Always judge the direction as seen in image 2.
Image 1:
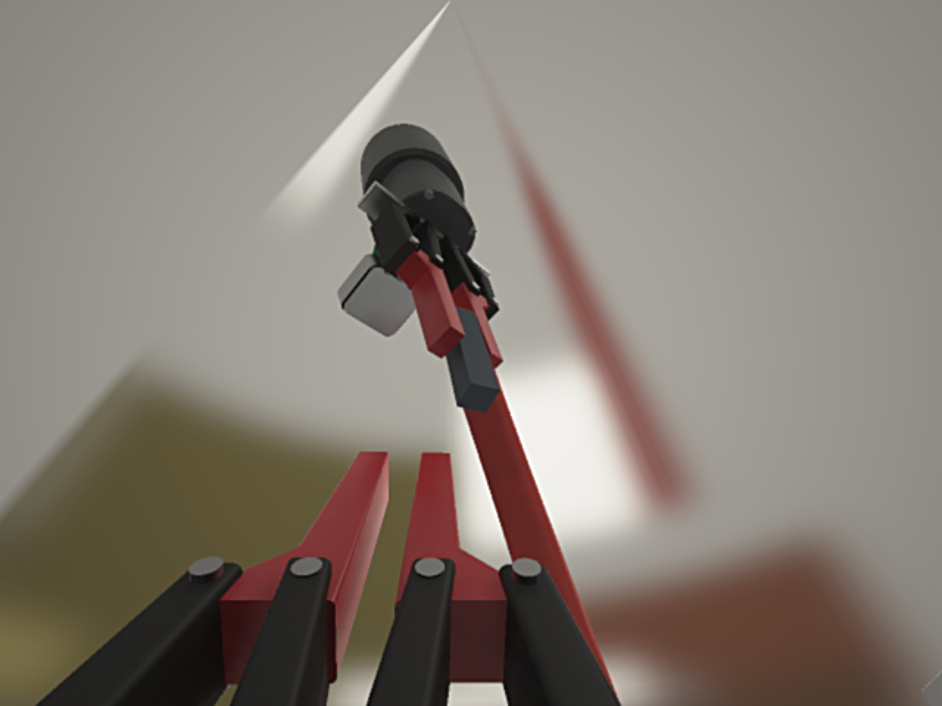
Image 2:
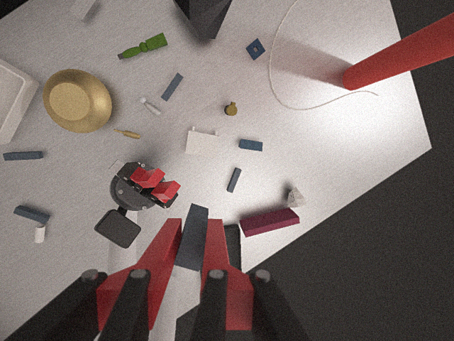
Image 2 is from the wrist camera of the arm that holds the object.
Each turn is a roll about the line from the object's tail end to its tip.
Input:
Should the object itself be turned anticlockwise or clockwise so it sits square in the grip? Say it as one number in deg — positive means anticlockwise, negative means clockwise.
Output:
18.3
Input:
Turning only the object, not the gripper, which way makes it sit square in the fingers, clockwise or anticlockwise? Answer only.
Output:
anticlockwise
